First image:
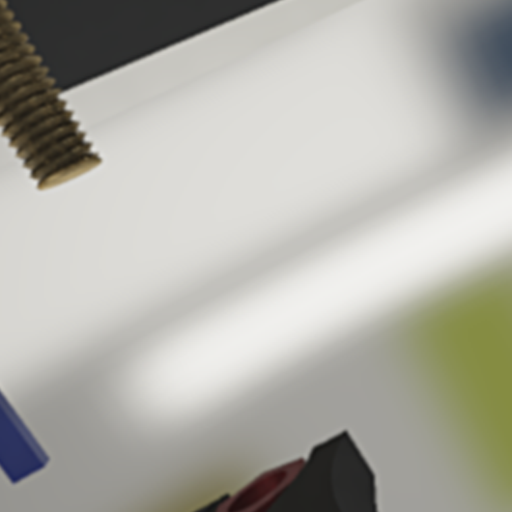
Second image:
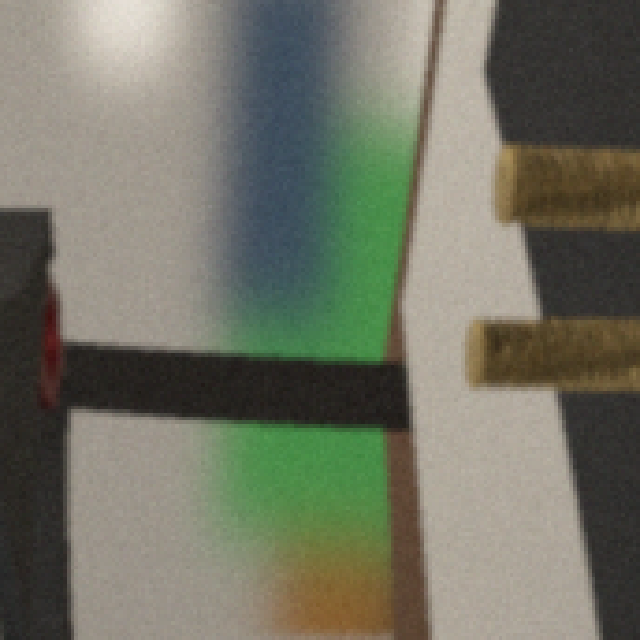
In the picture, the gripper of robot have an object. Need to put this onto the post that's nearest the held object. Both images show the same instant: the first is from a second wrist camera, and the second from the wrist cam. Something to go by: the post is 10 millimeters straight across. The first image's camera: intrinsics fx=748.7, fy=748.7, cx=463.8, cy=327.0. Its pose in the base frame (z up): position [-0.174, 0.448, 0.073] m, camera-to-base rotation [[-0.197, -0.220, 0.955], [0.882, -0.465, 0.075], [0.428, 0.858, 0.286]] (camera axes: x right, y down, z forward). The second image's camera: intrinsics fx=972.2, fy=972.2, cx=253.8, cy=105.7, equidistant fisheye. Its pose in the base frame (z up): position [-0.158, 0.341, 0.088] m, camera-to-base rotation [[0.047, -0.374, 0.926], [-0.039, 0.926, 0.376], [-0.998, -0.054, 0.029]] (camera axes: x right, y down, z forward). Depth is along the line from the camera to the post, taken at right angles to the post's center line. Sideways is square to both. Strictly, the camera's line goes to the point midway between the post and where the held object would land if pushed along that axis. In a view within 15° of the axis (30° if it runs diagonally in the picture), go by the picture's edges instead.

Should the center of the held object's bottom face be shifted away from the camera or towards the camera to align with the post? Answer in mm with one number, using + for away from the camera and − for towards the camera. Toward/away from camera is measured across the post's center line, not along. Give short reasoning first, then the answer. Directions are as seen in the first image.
The first image: leading end at (257, 491), post at (71, 176)
The second image: leading end at (51, 340), post at (471, 353)
Let g be the gap along the axis, d the offset away from the first image's camera, and s the offset to the right in the first image
s ≈ -1.7 mm
In the first image it looks 53.7 mm out along the axis: 1.0 g + 0.1 d = 53.7
In the second image it looks 1.4 mm across the axis (down is positive): -0.78 d + 0.62 s = 1.4
Solving: g = 54.0 mm, d = -3.1 mm
Answer: +3.1
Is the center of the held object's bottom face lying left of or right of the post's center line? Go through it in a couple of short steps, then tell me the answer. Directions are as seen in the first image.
Leading end at (257, 491), post at (71, 176)
Gap along the axis ≈ 54.3 mm
Pushed straight on, it lands at (58, 179)
Its miss has a component of 13.1 px left
Scale that way ≈ 7.59 px/mm
Offset = 13.1 / 7.59 = 1.7 mm
Answer: Left
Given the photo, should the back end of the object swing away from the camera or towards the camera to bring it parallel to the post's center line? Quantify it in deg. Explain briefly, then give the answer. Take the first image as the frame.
If it were straight, the object would be seen about 110° from end-on
It's seen about 105° from end-on
Its back end leans 110 - 105 = 5° towards the camera, so its leading end points away from the camera
Answer: 5° away
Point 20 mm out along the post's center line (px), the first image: (148, 297)
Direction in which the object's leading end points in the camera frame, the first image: [-0.48, -0.85, -0.21]
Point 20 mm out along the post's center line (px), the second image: (319, 348)
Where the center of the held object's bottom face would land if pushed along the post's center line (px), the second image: (476, 364)
